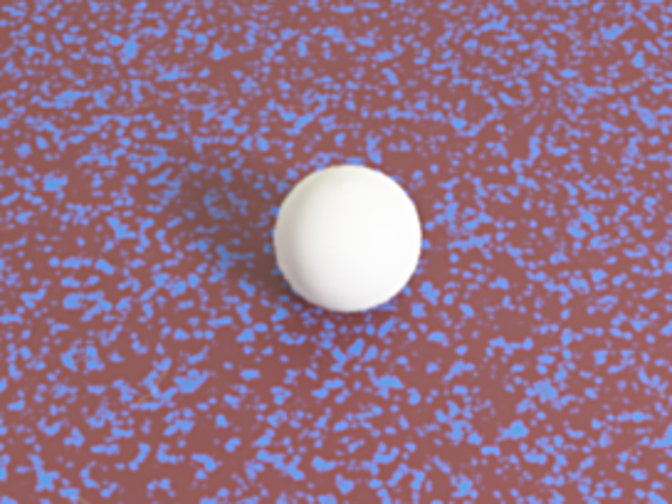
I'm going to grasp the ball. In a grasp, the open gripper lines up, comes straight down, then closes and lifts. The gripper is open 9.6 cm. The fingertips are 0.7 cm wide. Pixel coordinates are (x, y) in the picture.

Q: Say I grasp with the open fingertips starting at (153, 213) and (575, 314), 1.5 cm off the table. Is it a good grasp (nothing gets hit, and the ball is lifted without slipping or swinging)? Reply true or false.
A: true
